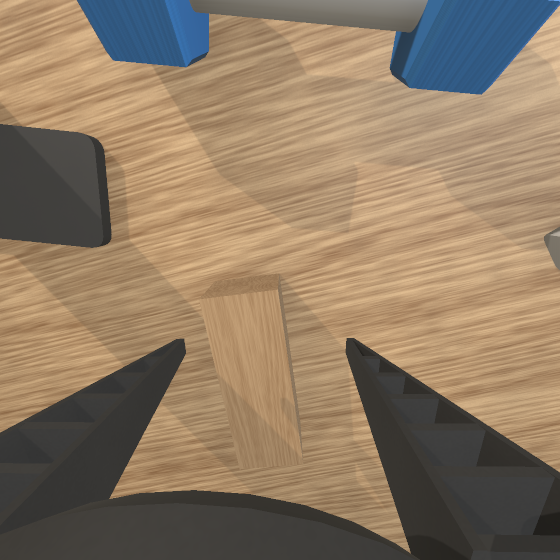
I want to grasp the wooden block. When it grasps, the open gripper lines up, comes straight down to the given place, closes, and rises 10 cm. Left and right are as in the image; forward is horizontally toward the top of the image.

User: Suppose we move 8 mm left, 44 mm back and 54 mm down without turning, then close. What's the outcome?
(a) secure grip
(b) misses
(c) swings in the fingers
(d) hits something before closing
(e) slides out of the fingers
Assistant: a

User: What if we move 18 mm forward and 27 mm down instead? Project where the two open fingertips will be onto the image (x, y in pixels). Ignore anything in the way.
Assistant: (200, 290) and (337, 289)

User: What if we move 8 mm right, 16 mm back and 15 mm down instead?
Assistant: (212, 356) and (351, 356)

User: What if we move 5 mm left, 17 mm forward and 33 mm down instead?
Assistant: (195, 288) and (326, 286)

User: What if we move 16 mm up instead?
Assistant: (171, 366) and (354, 365)

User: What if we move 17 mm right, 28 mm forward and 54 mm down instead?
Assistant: (238, 262) and (356, 261)

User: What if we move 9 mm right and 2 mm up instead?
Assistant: (202, 349) and (367, 348)

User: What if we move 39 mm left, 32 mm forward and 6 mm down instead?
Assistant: (98, 276) and (261, 275)

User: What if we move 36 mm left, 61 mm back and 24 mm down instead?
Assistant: (152, 410) and (271, 411)
